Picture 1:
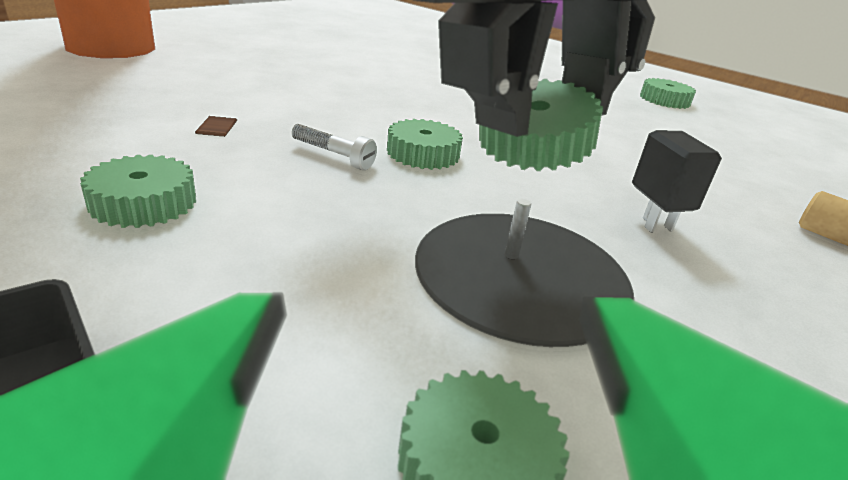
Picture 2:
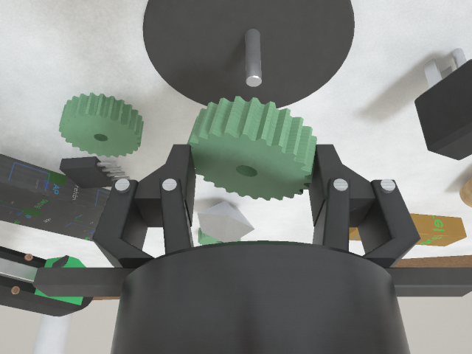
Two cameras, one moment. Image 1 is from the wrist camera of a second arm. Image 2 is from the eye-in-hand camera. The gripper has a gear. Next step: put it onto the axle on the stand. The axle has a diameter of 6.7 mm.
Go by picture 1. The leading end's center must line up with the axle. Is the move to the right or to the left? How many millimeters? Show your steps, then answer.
Leading end at (537, 138), axle at (524, 201)
Gap along the axis ≈ 29.1 mm
Pushed straight on, it lands at (522, 200)
Its miss has a component of 2.0 px to the left
Scale that way ≈ 2.31 px/mm
Offset = 2.0 / 2.31 = 0.9 mm
Answer: 0.9 mm right

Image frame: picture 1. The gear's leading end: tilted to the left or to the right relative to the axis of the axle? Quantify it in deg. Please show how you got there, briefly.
Leading end at (537, 138)
10 mm back along its center line: (538, 116)
If it were straight, that would be at (542, 114)
The difference has a component of 3.3 px to the left
At about 2.54 px/mm, that's 3.3 / 2.54 = 1.3 mm
Its back end leans asin(1.3 / 10) = 7° that way, so its leading end points to the right
Answer: 7° right

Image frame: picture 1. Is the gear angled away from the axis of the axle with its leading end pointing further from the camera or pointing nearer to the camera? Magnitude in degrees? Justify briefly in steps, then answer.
Leading end at (537, 138)
10 mm back along its center line: (538, 116)
If it were straight, that would be at (542, 114)
The difference has a component of 1.6 px nearer to the camera
At about 0.78 px/mm, that's 1.6 / 0.78 = 2.1 mm
Its back end leans asin(2.1 / 10) = 12° that way, so its leading end points further from the camera
Answer: 12° further
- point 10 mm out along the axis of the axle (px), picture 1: (529, 181)
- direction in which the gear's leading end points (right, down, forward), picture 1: [0.07, 0.74, 0.67]
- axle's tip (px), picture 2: (253, 82)
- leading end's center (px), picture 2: (255, 138)
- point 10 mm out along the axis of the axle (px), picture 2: (254, 100)
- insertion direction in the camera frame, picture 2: [0.00, -0.89, 0.46]
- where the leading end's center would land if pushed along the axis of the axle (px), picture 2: (253, 80)

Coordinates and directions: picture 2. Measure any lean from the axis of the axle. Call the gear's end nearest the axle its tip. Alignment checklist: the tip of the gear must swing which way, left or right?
left

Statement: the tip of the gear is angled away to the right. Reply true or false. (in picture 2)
true
